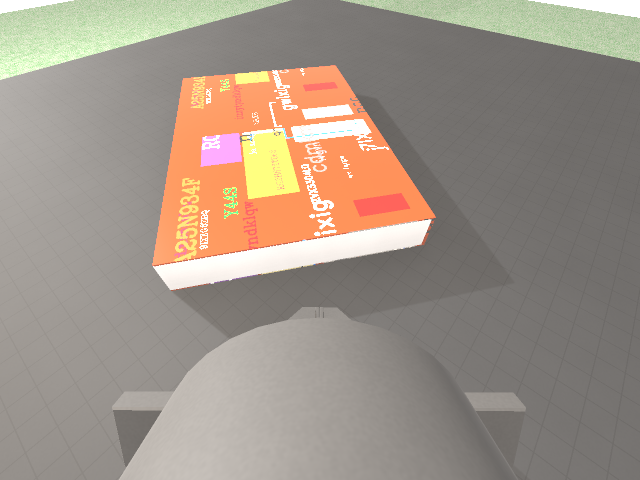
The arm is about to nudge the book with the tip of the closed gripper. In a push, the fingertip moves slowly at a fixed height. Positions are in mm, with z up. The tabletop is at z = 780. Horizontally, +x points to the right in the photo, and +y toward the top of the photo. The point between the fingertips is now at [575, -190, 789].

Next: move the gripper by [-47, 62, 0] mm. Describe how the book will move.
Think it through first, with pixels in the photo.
The push goes from [319, 314] to [239, 216].
In the photo, it goes mostly up.
The center of mass is at [278, 144].
The push's line passes left of the center of mass.
Pushing up, left of the center of mass, turns it clockwise.
Answer: It slides, and turns clockwise by about 10° (seen from above).
